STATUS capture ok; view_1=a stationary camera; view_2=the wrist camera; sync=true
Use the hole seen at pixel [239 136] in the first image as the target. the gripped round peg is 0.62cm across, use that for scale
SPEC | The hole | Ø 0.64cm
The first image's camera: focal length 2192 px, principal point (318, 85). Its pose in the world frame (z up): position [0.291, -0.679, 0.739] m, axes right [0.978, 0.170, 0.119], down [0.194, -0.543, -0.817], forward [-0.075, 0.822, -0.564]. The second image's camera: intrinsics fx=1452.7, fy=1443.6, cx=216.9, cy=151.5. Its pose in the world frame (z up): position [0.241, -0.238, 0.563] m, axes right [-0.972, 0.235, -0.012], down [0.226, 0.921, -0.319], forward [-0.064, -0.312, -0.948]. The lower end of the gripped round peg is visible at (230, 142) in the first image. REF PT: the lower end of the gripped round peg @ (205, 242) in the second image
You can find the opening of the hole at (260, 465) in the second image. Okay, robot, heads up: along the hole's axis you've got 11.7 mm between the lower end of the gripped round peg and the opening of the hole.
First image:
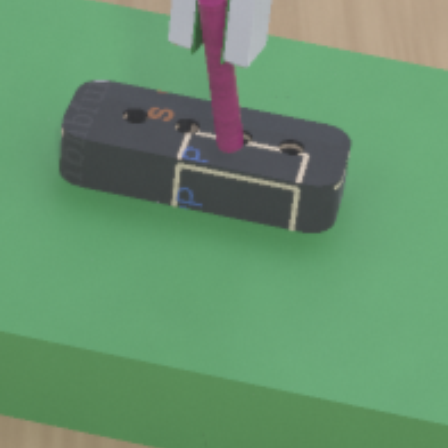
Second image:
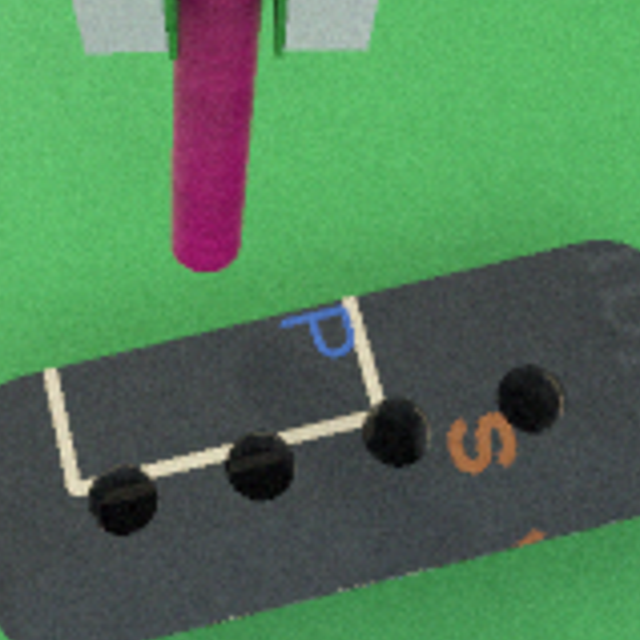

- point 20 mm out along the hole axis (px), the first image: (247, 68)
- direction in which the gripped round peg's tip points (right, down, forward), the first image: [0.05, 0.65, 0.76]
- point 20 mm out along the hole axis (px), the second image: (264, 437)
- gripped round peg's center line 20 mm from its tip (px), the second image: (213, 103)
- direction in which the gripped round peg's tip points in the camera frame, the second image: [-0.04, 0.59, 0.81]
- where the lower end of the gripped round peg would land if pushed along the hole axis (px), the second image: (208, 274)
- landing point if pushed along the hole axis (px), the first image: (225, 182)

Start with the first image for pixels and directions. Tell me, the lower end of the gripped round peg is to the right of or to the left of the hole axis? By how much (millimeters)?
left, 2.0 mm

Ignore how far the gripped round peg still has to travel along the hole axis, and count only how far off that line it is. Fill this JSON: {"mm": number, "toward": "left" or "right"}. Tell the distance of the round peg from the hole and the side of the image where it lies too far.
{"mm": 2.0, "toward": "left"}

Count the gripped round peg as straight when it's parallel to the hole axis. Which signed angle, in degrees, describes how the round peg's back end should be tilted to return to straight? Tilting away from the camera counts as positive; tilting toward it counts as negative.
+15°

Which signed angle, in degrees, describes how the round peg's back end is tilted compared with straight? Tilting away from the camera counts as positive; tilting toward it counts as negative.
-15°

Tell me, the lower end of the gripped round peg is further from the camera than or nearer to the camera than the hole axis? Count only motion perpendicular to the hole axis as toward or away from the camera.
nearer

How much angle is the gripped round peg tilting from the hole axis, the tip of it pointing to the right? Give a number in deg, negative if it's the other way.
9

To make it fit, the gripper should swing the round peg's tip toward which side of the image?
Left
